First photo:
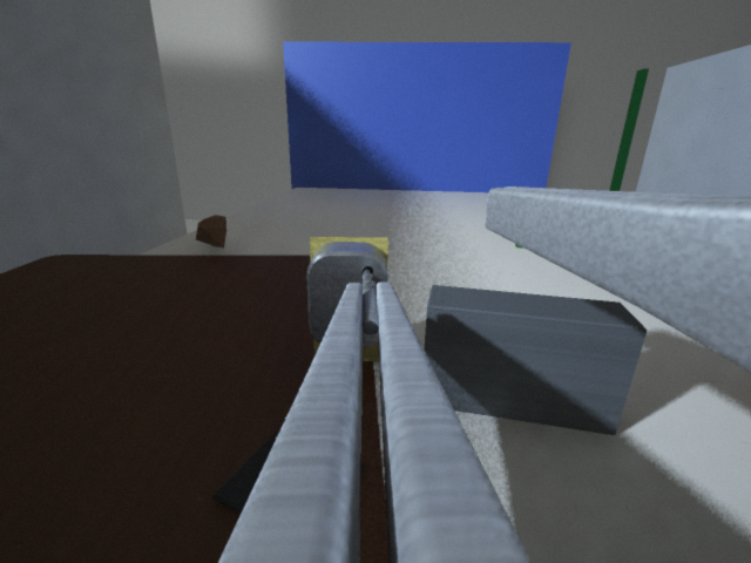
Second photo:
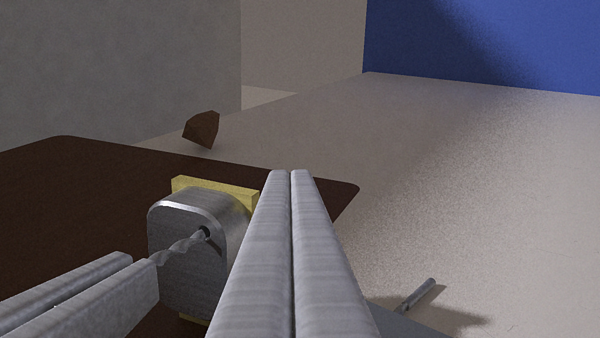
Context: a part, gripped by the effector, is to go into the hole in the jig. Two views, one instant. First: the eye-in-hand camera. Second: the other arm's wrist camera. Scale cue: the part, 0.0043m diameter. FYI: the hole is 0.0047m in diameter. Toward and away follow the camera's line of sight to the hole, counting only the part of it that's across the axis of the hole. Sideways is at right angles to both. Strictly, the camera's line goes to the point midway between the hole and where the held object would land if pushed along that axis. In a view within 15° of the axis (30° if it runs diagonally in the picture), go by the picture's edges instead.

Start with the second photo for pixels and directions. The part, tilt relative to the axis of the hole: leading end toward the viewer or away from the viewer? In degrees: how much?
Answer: Away, 5°

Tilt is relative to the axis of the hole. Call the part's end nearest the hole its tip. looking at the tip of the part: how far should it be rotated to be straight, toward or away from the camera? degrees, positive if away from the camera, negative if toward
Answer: -5°
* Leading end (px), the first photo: (368,274)
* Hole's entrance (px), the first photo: (368,272)
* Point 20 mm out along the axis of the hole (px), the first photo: (368,291)
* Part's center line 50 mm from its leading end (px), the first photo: (370,316)
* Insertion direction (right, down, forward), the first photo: [-0.02, -0.35, 0.94]
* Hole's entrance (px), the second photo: (203,233)
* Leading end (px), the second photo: (202,235)
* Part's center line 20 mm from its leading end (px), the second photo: (164,256)
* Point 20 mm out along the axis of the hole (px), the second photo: (164,260)
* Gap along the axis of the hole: 0.4 mm
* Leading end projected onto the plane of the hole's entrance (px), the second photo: (203,234)
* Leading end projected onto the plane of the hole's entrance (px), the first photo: (368,273)

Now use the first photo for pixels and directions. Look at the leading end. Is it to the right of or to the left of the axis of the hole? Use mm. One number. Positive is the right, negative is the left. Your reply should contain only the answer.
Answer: 0.0

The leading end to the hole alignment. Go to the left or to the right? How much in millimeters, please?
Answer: 0.0 mm
